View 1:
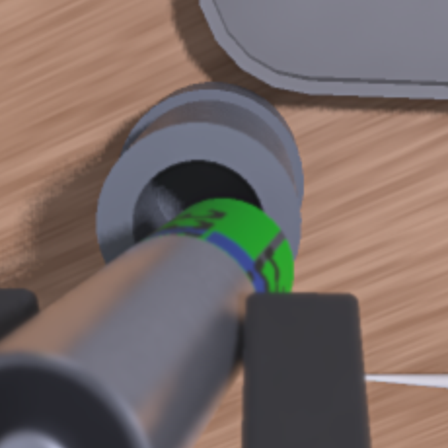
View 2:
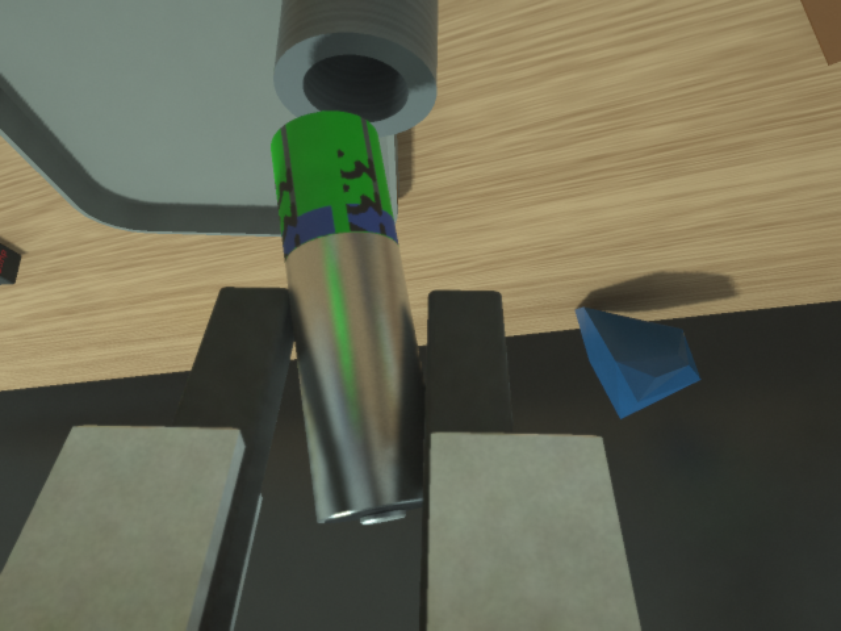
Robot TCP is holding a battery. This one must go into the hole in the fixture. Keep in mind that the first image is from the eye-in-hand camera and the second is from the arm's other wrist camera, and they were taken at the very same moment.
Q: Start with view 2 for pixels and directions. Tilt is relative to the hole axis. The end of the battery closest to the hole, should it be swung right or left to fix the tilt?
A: It should be swung right.

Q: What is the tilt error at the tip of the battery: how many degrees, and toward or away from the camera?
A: 2° away from the camera

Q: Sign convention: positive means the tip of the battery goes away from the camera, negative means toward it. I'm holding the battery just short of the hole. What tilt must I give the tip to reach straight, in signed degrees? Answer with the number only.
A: -2

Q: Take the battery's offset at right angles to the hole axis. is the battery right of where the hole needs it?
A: no

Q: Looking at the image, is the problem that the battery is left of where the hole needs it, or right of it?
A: It's left of it.

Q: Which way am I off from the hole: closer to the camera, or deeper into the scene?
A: Closer to the camera.
